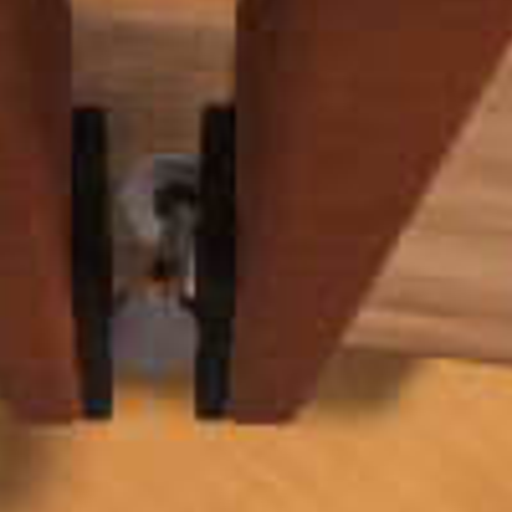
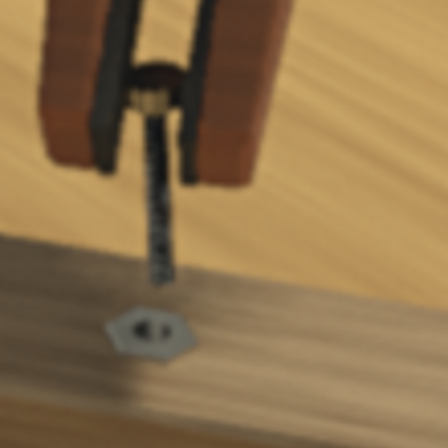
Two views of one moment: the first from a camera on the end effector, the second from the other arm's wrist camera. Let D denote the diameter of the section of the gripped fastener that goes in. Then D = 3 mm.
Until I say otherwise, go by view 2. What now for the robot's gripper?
Swing the gripped fastener's tail end 6 degrees to the right and 3 degrees further from the camera, pivoting on its tip. Shift the gripped fastener 0.6 mm to the left. Then push it straight in.
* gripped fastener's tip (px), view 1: (182, 221)
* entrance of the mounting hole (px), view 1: (175, 202)
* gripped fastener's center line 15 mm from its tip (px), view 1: (165, 284)
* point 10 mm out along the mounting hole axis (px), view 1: (176, 234)
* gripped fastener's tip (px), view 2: (161, 280)
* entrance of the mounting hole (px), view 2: (151, 330)
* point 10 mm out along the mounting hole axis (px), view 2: (159, 252)
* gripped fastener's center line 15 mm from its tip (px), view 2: (157, 162)
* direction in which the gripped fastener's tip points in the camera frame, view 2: [0.07, 0.79, 0.60]
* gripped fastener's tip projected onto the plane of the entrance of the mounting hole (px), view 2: (157, 330)
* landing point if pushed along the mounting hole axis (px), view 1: (181, 200)
